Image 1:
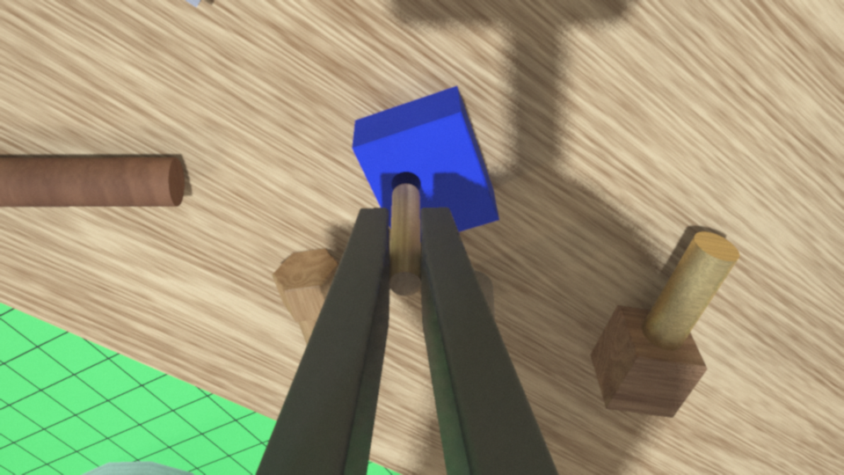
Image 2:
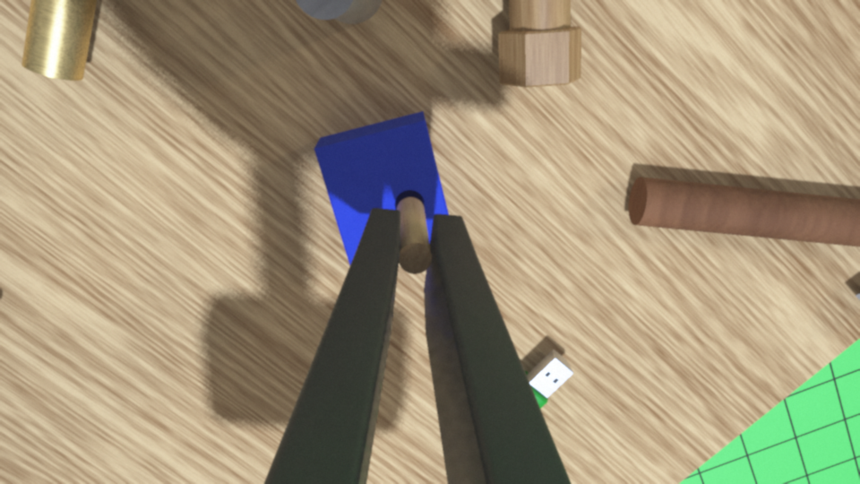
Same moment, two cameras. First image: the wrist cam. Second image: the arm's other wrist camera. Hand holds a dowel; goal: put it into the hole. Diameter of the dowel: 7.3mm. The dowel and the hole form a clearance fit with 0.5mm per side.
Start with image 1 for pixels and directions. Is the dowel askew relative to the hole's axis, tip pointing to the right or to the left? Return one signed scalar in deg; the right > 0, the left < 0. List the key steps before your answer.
Tip at (405, 195)
30 mm back along its center line: (405, 267)
If it were straight, that would be at (406, 267)
The difference has a component of 1.4 px to the left
At about 4.28 px/mm, that's 1.4 / 4.28 = 0.3 mm
Its back end leans asin(0.3 / 30) = 1° that way, so its tip points to the right
Final answer: 1
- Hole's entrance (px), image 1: (406, 184)
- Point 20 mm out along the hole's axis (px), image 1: (406, 227)
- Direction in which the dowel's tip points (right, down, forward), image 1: [-0.01, -0.61, 0.79]
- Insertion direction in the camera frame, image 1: [-0.02, -0.61, 0.79]
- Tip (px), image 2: (410, 210)
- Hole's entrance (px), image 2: (409, 204)
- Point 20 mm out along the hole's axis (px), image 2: (411, 227)
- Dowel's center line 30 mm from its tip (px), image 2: (414, 249)
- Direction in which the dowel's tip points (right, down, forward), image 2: [-0.05, -0.33, 0.94]
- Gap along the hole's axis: 5.5 mm
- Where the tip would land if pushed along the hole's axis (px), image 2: (410, 204)
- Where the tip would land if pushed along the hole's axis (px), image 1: (405, 184)
